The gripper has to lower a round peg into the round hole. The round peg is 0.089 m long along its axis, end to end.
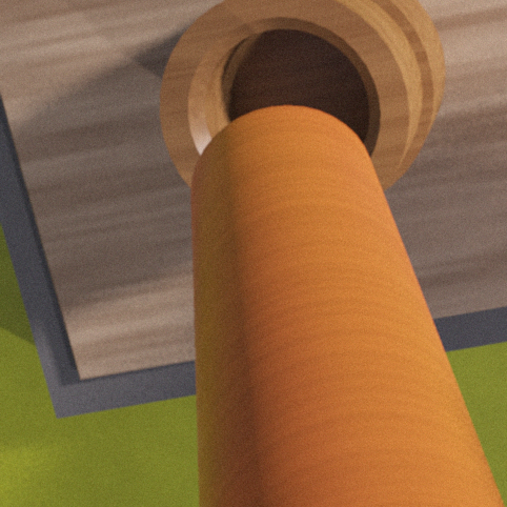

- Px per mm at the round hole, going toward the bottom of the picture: 6.3
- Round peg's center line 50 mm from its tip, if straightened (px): (165, 320)
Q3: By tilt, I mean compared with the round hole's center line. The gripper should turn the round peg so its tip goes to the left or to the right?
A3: So the tip goes to the right.
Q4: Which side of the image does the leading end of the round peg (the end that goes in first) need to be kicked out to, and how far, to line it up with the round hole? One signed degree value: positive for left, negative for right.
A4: -17°
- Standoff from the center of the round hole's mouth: 14.7 mm
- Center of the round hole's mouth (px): (284, 113)
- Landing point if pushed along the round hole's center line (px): (305, 165)
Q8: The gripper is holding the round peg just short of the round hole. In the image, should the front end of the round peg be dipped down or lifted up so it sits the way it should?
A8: down
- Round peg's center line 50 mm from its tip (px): (329, 409)
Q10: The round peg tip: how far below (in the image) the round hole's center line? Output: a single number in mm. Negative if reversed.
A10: 8.2
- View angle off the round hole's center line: 17°
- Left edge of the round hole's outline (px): (201, 113)
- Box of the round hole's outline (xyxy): [201, 30, 367, 194]
